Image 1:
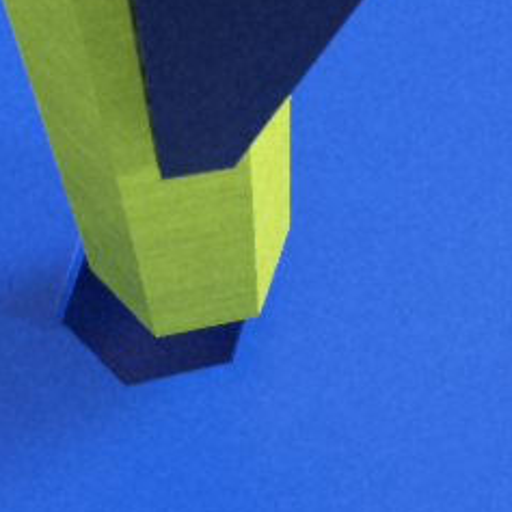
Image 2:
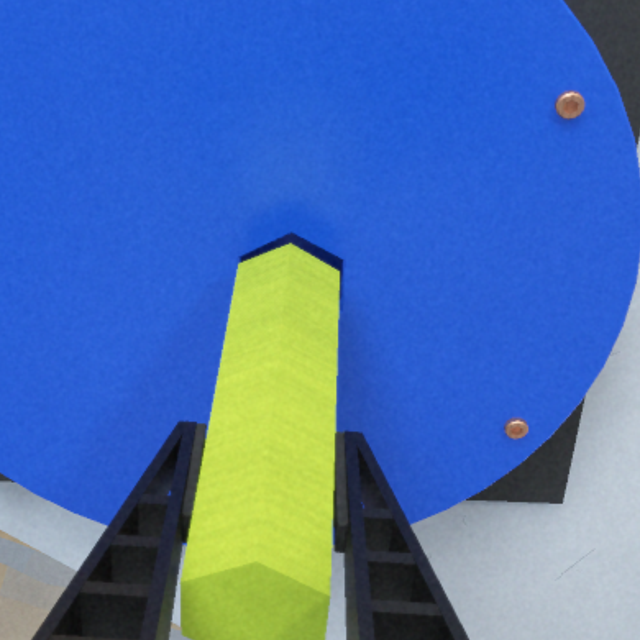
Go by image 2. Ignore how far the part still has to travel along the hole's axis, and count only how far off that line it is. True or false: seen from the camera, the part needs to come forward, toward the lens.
False

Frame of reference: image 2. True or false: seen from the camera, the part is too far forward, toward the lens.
True

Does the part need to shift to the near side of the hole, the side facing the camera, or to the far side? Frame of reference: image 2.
far

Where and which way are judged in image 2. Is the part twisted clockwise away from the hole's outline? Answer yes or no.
Yes

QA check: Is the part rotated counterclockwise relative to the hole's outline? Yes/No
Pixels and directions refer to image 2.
No

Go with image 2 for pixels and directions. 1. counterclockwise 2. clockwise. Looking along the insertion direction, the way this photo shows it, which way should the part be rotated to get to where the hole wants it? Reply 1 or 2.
1

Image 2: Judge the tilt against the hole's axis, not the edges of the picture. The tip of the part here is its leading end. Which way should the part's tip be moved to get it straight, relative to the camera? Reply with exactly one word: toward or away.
away

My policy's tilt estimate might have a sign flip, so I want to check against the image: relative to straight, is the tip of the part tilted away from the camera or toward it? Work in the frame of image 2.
The tip is tilted toward the camera.

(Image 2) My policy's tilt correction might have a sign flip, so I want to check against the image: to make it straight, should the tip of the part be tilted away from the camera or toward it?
The tip should be tilted away from the camera.
